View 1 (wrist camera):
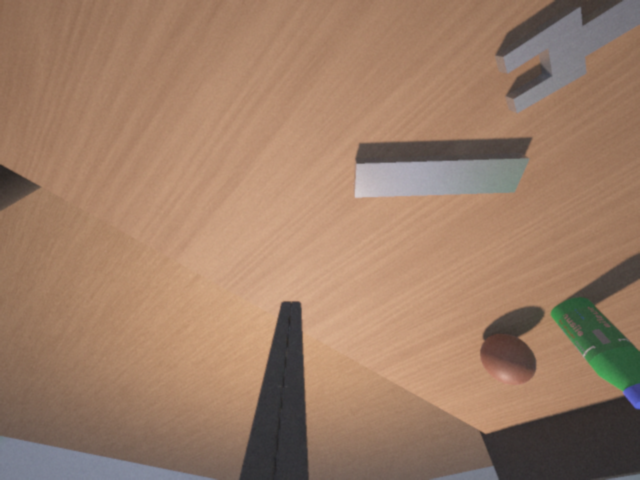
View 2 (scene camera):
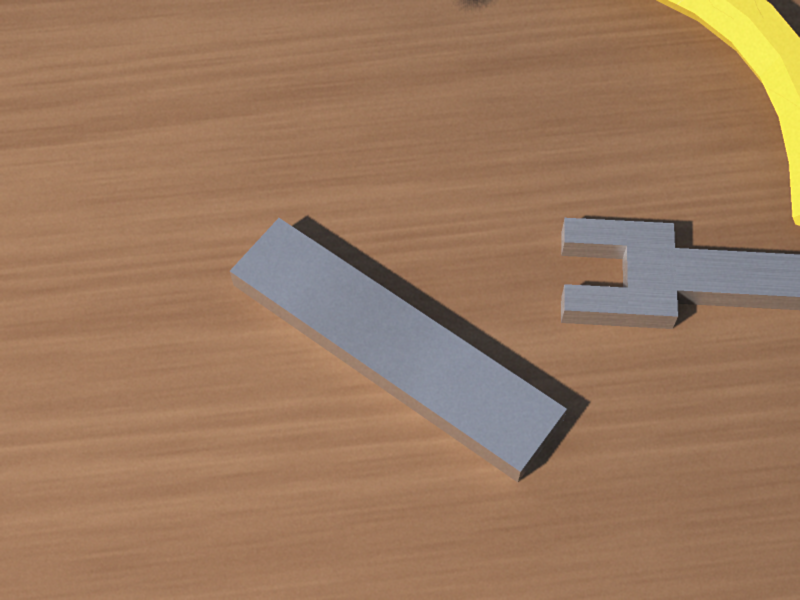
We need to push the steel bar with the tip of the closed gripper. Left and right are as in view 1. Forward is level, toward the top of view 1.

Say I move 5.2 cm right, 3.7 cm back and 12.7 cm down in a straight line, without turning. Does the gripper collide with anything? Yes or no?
No
